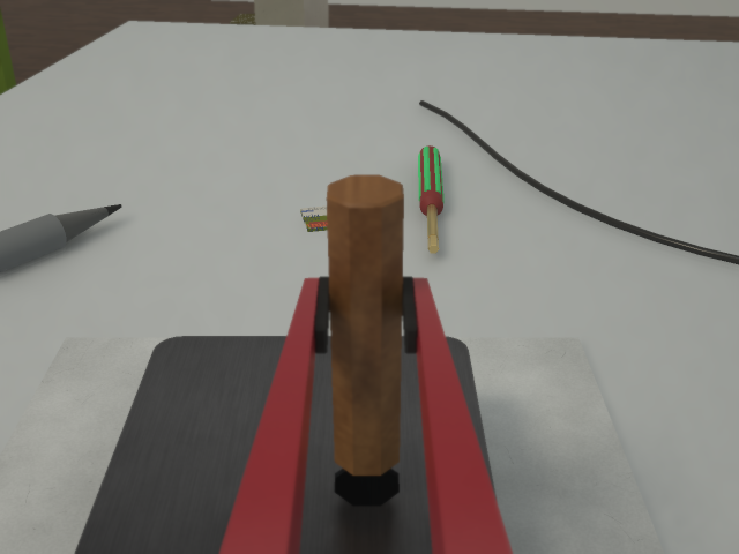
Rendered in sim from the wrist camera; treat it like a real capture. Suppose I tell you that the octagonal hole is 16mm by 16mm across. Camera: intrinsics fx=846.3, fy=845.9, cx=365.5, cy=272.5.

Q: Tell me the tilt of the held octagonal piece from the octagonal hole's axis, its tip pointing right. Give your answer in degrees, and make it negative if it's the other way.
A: 0
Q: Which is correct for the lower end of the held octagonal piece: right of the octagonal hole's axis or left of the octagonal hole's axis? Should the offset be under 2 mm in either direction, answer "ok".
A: ok
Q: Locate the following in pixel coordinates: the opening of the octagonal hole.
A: [366, 482]
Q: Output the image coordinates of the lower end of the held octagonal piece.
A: [367, 455]
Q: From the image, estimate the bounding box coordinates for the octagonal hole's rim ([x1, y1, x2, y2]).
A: [334, 460, 399, 506]
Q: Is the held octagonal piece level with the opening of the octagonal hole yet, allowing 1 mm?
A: No
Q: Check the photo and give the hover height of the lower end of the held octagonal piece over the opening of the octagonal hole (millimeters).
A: 8.9
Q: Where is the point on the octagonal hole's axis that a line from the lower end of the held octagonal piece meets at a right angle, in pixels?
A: [366, 455]
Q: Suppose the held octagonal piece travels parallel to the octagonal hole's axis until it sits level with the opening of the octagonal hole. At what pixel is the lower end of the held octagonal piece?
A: [367, 482]
